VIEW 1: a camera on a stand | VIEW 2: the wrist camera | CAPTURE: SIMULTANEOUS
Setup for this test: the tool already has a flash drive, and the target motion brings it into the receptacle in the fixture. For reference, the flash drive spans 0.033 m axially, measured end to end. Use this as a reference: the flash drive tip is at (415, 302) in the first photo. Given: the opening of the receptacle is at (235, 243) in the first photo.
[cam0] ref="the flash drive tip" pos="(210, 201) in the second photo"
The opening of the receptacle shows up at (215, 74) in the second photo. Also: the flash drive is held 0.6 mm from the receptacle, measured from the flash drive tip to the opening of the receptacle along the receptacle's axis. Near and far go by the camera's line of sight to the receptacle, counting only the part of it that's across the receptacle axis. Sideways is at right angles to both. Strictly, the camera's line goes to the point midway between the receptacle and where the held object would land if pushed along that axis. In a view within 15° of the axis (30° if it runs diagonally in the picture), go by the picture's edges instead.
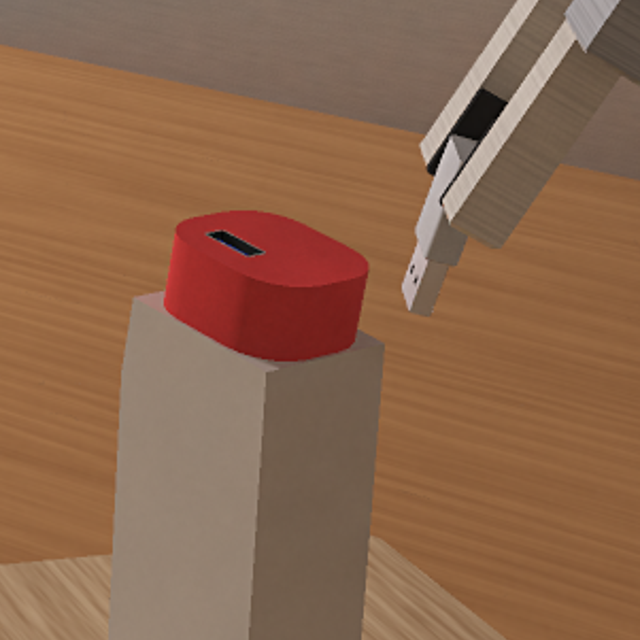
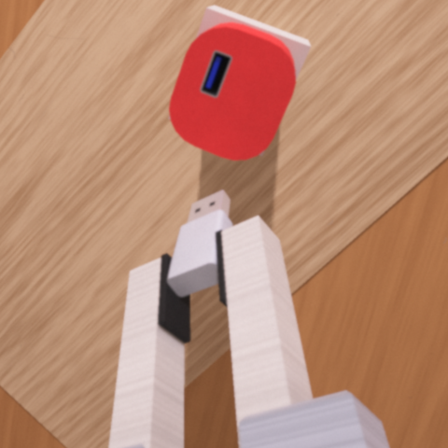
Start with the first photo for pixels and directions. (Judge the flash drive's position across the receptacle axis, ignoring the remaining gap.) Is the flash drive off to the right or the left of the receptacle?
It's off to the right.
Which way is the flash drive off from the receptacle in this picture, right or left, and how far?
Right, 37.8 mm
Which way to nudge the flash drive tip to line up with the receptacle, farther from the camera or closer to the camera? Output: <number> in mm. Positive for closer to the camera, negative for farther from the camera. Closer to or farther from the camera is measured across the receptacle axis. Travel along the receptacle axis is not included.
-15.6
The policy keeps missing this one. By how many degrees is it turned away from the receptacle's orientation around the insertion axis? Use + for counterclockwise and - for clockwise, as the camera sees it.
-38.8°
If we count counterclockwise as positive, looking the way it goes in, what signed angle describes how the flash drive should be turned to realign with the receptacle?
38.8°
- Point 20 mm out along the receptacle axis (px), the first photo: (251, 151)
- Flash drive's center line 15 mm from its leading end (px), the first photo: (440, 235)
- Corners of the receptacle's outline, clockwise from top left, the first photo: (206, 234), (223, 230), (264, 252), (247, 256)
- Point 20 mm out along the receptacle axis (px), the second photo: (204, 89)
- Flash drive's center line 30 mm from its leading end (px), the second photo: (197, 270)
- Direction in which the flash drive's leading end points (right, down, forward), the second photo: [0.16, -0.42, 0.89]
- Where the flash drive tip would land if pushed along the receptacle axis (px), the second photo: (211, 200)
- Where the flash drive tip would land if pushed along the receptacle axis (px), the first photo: (414, 305)
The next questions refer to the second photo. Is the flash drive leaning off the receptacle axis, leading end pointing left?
Yes
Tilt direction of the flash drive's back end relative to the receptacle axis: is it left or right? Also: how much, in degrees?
Right, 5.2°
